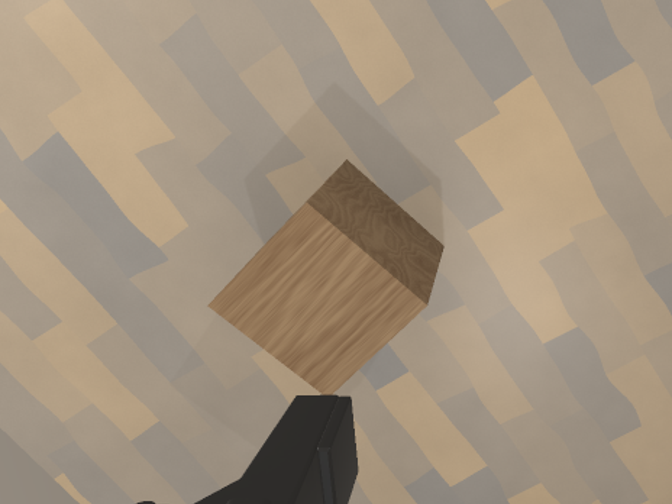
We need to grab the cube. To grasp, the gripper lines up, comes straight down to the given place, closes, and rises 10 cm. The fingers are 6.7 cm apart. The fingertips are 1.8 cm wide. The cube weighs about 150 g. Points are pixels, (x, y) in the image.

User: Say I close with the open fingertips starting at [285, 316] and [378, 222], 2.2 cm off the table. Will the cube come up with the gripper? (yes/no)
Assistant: no
